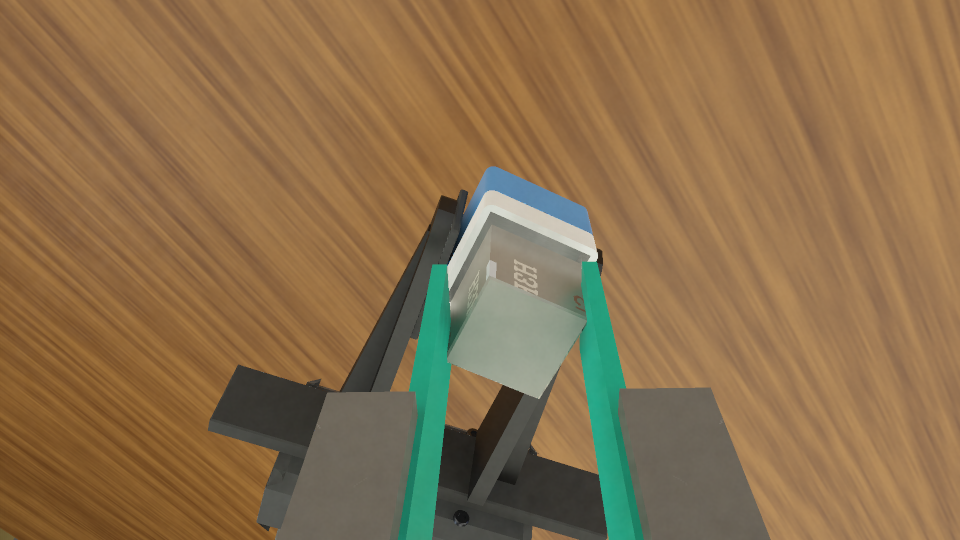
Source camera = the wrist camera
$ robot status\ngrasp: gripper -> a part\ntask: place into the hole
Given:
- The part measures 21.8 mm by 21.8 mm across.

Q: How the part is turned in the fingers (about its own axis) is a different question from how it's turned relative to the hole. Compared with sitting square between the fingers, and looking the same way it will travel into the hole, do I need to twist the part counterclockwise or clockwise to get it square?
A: counterclockwise

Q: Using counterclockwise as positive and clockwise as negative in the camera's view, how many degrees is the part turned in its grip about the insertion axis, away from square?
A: -27°

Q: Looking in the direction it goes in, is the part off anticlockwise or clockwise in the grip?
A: clockwise

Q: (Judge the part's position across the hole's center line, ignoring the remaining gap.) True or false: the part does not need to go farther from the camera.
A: True

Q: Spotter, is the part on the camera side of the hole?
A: No

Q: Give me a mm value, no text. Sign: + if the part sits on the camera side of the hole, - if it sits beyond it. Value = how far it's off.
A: -1
